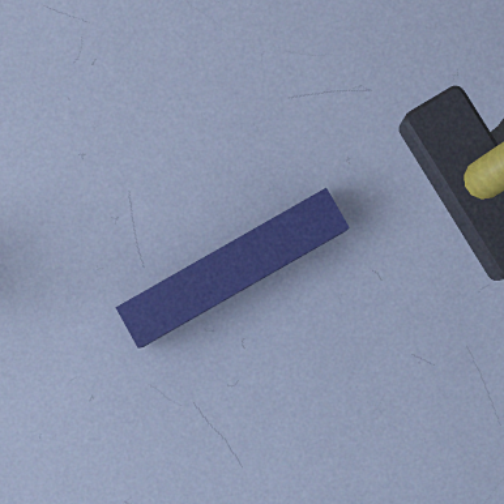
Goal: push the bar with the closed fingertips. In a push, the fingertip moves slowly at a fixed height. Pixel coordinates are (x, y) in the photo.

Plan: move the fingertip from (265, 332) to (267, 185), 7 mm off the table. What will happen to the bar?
It slides, and turns counterclockwise by about 35° (seen from above).
